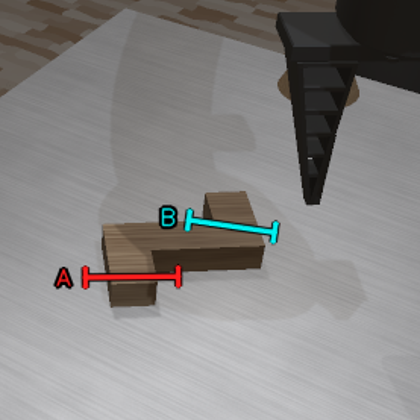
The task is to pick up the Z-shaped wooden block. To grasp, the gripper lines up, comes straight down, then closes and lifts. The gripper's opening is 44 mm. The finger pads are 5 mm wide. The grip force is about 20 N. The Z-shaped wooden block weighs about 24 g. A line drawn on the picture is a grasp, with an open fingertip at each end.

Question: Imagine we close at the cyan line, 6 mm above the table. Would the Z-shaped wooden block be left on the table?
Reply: No
